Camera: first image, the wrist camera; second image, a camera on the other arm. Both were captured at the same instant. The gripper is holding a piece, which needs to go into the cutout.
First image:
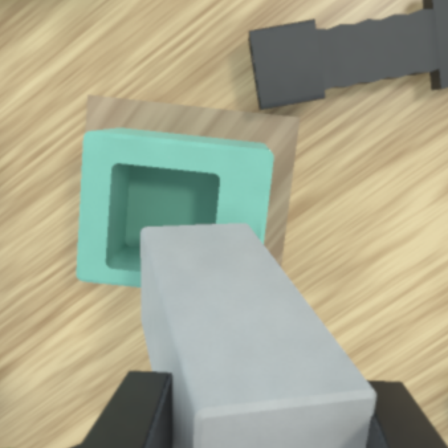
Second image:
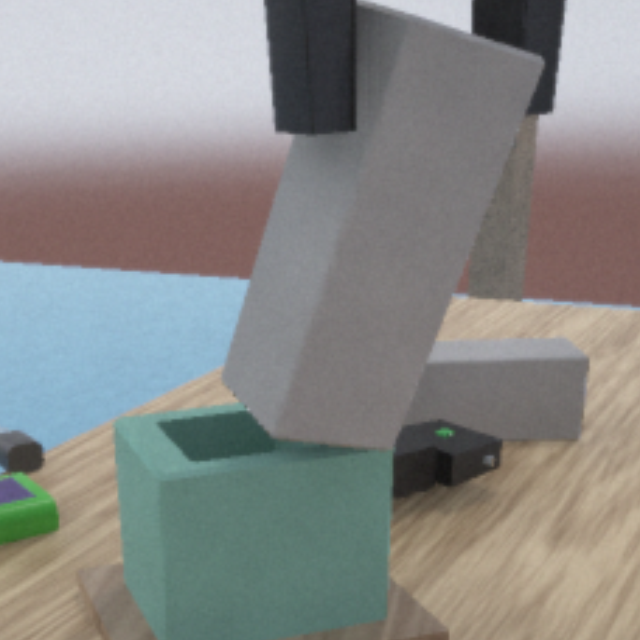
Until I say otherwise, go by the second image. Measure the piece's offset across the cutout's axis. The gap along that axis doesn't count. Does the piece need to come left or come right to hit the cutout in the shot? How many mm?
Left, 17.3 mm
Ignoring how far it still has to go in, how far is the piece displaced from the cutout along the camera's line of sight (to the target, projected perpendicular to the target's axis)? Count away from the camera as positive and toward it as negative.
-9.5 mm
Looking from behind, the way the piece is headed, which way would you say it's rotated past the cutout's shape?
Counterclockwise.
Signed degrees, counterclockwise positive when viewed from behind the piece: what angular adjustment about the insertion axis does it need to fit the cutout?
-4
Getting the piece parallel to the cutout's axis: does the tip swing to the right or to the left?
right
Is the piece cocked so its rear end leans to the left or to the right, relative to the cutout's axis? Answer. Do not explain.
right
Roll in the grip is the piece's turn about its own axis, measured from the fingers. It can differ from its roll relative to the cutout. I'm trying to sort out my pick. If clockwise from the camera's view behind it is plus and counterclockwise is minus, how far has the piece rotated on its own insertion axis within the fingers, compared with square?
2°
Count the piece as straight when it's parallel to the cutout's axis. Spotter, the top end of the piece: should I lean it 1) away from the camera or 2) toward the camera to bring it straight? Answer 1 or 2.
1
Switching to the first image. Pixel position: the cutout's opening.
[162, 221]
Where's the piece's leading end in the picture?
[194, 273]
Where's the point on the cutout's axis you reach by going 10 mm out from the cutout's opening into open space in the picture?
[158, 227]
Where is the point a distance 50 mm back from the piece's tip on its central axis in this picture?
[230, 355]
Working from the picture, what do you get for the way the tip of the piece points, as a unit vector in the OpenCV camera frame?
[-0.24, -0.38, 0.89]
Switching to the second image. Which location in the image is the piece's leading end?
[303, 416]
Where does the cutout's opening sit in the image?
[237, 432]
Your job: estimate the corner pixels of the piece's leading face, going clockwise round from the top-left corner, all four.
[222, 382], [329, 396], [387, 451], [273, 439]
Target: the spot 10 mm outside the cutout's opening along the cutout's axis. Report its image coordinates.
[236, 396]
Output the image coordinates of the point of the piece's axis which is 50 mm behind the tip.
[370, 224]
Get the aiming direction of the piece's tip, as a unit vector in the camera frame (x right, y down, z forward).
[-0.27, 0.84, 0.47]
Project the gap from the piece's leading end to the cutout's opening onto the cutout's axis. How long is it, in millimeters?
7.2 mm
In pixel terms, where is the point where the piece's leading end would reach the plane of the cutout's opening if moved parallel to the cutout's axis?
[303, 443]
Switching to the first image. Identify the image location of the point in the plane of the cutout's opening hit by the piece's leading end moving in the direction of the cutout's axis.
[196, 268]
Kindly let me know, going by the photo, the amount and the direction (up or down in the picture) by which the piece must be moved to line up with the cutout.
Up, 16.2 mm
